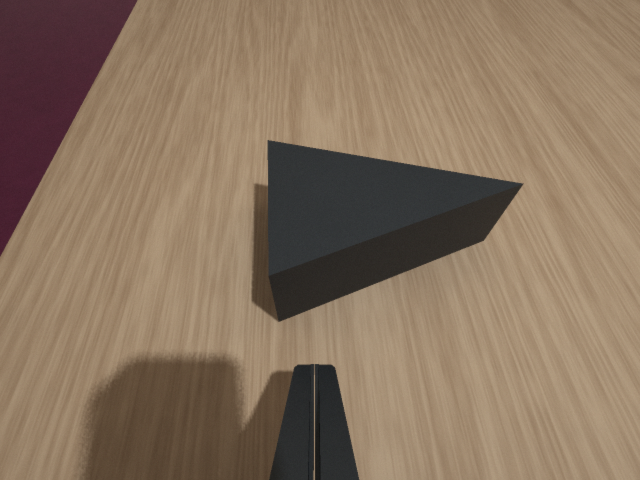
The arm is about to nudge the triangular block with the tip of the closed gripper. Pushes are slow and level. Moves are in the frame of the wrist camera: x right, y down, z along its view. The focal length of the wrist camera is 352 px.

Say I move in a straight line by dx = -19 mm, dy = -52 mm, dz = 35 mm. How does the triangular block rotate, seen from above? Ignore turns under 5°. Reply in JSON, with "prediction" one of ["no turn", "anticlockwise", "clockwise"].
{"prediction": "clockwise"}

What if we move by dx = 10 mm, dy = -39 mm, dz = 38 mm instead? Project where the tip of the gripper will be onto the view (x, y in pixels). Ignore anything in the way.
(343, 226)
